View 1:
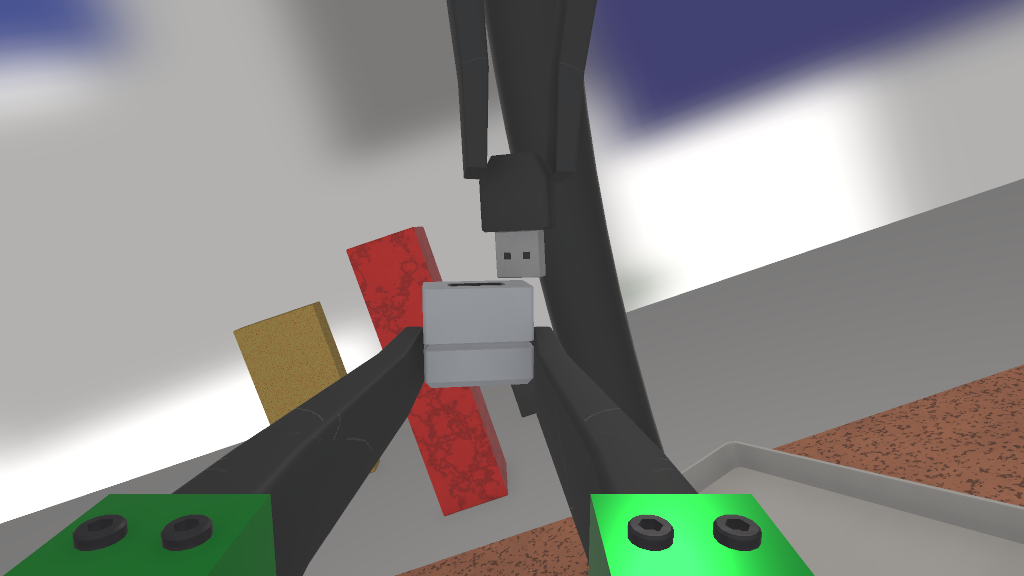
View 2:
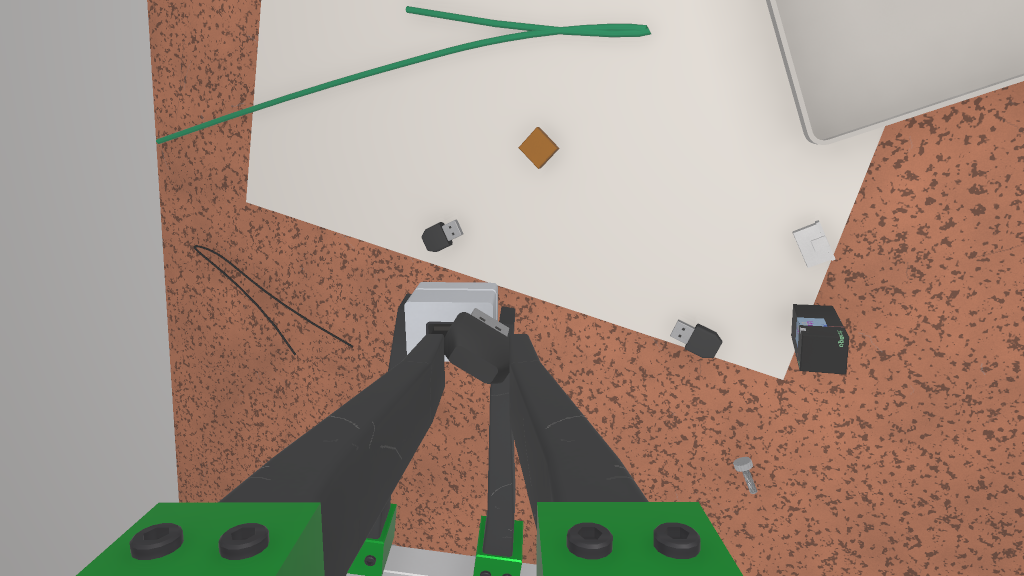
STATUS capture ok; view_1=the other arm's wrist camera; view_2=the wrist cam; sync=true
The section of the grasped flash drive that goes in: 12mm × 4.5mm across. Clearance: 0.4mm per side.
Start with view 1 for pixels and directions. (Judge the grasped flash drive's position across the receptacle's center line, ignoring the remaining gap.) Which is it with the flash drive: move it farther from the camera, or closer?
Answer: Move it closer to the camera, 4.7 mm.
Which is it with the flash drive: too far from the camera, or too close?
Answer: Too far from the camera, 4.7 mm.
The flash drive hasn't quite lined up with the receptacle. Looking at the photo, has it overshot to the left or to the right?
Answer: It has overshot to the right.
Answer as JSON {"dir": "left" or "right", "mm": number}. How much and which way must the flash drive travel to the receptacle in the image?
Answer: {"dir": "left", "mm": 11.6}
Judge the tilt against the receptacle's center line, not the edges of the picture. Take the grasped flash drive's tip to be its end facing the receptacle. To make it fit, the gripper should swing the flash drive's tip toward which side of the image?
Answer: Left
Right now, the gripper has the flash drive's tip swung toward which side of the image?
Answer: Right
